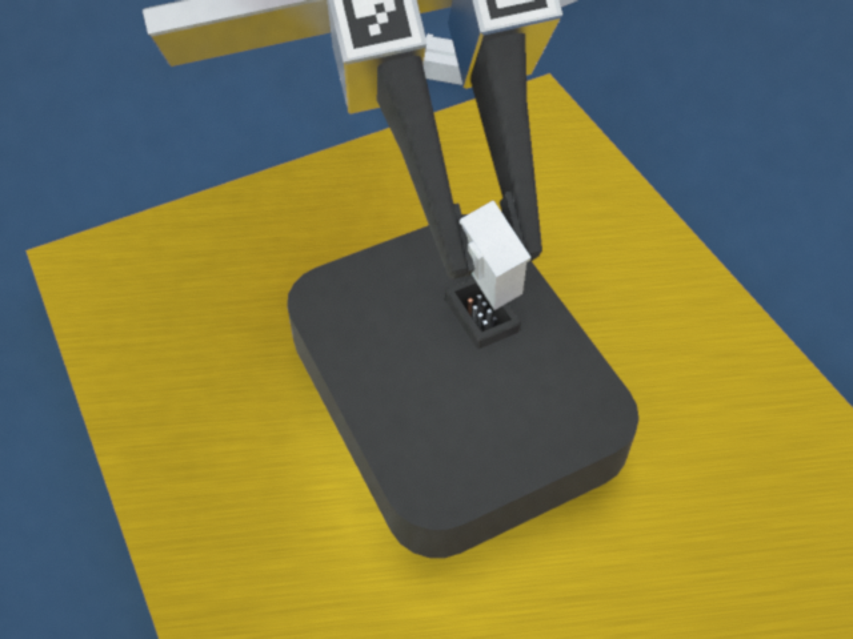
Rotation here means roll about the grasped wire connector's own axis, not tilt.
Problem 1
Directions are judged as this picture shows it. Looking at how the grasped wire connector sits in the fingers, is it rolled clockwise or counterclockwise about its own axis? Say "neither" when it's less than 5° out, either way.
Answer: Counterclockwise
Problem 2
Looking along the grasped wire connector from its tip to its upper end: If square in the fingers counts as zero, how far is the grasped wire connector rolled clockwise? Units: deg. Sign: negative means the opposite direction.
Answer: +16
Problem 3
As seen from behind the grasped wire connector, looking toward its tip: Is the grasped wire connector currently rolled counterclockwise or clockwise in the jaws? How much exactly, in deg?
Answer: Counterclockwise, 16°
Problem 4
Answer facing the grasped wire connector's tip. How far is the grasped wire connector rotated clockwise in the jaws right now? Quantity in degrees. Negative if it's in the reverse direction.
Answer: +16
